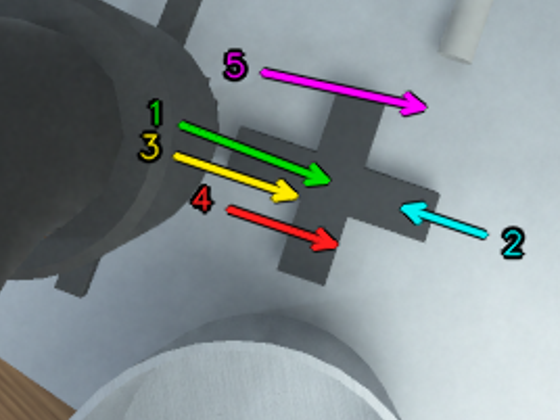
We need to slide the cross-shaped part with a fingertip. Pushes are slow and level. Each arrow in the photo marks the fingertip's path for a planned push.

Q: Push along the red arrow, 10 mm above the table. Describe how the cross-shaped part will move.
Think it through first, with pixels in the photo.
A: The push goes from [229, 209] to [333, 244].
In the photo, it goes mostly right.
The center of mass is at [332, 183].
The push's line passes below the center of mass.
Pushing right, below the center of mass, turns it counterclockwise.
Answer: It slides, and turns counterclockwise by about 25° (seen from above).
